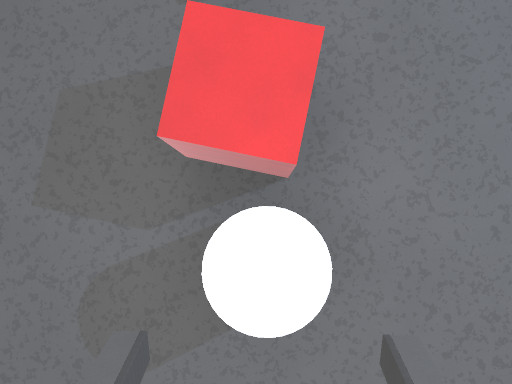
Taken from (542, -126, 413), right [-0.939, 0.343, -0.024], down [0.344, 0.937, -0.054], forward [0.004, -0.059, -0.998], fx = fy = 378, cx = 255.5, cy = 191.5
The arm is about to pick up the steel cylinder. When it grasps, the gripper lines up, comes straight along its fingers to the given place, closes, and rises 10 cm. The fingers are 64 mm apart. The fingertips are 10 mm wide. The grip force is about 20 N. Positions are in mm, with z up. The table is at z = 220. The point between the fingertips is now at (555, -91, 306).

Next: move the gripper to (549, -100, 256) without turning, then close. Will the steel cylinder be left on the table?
No.

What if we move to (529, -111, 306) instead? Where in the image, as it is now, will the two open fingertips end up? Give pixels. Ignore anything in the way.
(212, 243) and (442, 245)

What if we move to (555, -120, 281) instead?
(144, 239) and (327, 241)
